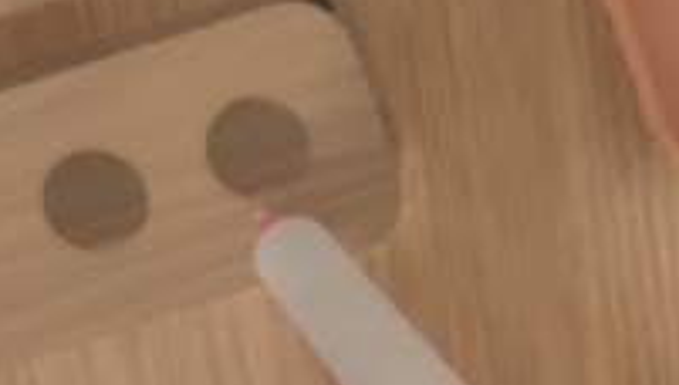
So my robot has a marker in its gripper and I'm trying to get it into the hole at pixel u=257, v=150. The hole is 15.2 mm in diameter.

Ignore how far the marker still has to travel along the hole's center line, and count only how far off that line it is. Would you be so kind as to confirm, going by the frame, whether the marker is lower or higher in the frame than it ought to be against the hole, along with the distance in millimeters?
Lower, 9.6 mm

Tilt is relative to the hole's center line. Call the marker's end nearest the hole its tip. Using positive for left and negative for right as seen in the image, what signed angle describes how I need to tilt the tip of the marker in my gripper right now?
-17°

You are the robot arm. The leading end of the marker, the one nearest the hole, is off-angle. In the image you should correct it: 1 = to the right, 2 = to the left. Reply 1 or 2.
1

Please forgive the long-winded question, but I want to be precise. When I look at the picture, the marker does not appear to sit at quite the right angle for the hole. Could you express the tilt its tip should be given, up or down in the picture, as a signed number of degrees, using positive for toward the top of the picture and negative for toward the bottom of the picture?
-6°

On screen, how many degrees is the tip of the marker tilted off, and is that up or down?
6°, up
